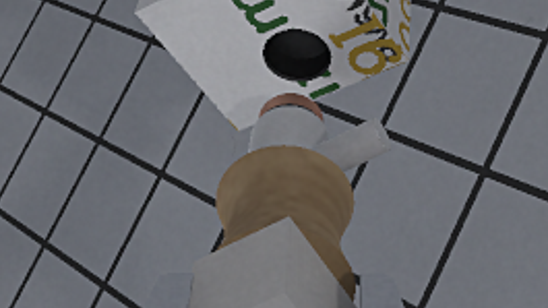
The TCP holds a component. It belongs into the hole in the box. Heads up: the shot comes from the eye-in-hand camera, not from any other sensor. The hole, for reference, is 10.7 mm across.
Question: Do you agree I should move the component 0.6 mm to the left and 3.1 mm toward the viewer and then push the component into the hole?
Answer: No. Tilt the component's back end 2° to the left and 11° away from the viewer, pivoting on its tip. Then make that move, and guide it straight in.

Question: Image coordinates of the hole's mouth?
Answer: x=297, y=55

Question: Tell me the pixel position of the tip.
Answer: x=291, y=119

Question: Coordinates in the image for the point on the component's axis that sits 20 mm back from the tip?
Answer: x=285, y=193

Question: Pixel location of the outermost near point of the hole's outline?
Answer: x=300, y=31

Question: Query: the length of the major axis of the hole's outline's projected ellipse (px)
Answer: 64

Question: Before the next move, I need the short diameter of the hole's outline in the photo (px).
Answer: 48

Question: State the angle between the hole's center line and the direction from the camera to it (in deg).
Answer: 40

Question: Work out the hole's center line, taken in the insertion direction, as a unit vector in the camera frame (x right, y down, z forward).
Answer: [0.06, -0.61, 0.79]

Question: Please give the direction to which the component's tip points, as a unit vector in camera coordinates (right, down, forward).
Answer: [0.00, -0.46, 0.89]

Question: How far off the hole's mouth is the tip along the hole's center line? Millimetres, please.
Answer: 12.3 mm

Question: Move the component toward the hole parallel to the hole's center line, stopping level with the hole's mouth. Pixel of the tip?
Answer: x=298, y=70

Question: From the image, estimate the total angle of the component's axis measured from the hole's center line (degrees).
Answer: 11
